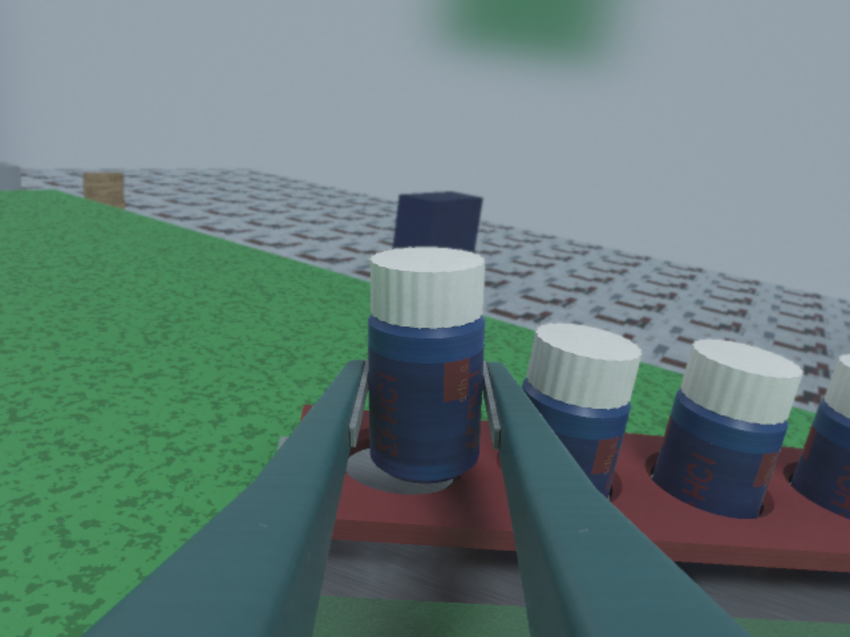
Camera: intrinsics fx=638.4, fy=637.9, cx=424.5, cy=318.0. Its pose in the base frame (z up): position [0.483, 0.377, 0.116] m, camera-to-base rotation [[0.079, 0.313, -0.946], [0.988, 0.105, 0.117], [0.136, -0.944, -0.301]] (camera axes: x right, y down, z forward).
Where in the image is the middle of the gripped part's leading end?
(424, 458)
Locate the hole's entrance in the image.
(400, 457)
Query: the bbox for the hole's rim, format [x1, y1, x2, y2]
[344, 430, 456, 489]
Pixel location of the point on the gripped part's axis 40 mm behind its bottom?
(426, 301)
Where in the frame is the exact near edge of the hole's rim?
(394, 488)
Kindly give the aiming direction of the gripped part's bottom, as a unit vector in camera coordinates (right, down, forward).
[-0.01, 0.95, 0.31]
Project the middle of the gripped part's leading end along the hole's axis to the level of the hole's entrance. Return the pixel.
(423, 467)
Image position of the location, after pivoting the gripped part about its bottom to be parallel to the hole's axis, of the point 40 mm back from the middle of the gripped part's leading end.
(448, 303)
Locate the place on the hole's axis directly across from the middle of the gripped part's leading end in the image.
(401, 448)
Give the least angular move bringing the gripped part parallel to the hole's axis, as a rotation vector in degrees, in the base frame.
[-7, 0, 0]
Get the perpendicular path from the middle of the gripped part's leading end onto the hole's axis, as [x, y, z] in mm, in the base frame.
[-3.8, -5.4, 0.0]
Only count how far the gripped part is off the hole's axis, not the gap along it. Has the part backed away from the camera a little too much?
No
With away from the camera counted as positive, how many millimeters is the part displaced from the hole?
-3 mm
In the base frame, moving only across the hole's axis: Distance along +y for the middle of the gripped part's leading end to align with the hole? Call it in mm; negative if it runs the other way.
-5
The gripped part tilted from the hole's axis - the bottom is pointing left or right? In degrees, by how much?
Right, 7°
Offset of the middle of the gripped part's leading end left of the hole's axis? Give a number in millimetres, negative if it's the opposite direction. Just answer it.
-6
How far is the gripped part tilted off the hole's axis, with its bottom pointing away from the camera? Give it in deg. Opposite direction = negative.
1
